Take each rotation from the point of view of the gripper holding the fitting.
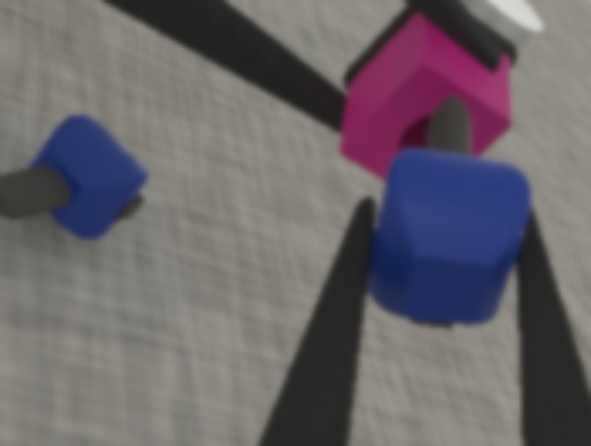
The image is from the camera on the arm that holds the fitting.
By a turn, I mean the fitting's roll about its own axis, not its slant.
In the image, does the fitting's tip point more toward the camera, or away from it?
away
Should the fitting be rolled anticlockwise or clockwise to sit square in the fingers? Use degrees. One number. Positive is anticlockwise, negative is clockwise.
9
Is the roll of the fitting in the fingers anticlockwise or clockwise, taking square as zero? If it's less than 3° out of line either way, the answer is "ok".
clockwise
